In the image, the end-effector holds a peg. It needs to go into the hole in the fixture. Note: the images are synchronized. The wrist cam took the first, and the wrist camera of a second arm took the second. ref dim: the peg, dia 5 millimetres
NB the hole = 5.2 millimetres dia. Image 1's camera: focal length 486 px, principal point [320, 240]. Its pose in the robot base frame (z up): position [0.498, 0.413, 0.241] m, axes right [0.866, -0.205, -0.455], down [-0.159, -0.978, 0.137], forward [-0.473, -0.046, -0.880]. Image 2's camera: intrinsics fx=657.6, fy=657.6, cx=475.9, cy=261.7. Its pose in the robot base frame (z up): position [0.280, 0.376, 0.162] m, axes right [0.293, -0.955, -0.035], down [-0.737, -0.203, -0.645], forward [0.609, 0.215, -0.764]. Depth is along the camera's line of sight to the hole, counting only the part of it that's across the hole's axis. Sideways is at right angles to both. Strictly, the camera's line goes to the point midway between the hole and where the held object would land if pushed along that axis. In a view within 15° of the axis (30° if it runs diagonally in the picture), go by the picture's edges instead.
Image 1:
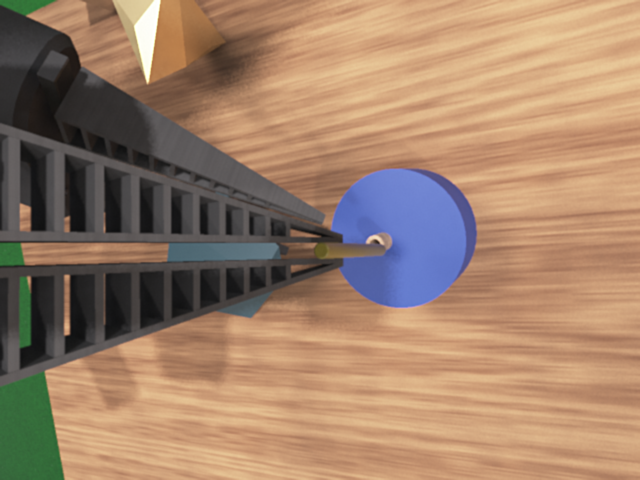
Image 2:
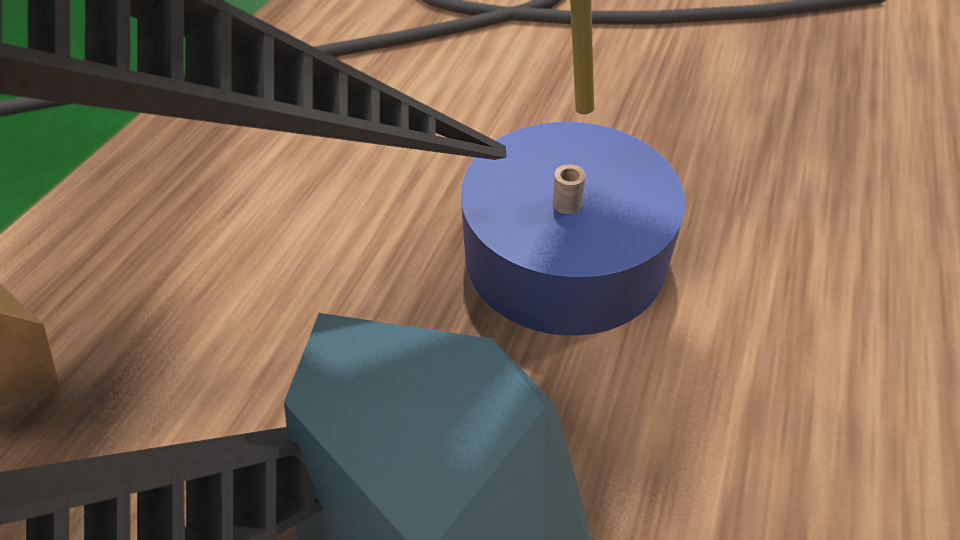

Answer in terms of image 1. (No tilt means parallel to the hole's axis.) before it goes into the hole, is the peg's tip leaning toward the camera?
no
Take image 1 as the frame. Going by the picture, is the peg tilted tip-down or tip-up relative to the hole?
tip-down
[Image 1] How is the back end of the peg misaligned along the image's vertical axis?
Tilted up
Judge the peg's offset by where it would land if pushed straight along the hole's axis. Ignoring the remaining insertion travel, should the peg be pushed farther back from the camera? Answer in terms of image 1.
Yes.
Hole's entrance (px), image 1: [374, 244]
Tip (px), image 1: [380, 249]
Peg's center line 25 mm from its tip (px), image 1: [360, 250]
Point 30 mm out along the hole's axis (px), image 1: [347, 256]
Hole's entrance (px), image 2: [570, 174]
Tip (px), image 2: [584, 110]
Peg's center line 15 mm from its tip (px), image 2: [582, 57]
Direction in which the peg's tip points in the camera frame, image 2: [0.14, 0.73, 0.67]
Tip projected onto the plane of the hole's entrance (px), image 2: [579, 156]
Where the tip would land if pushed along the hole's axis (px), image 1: [392, 244]
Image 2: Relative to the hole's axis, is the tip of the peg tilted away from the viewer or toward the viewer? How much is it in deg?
6° toward
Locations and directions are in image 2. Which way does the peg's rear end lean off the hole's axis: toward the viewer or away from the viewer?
Away
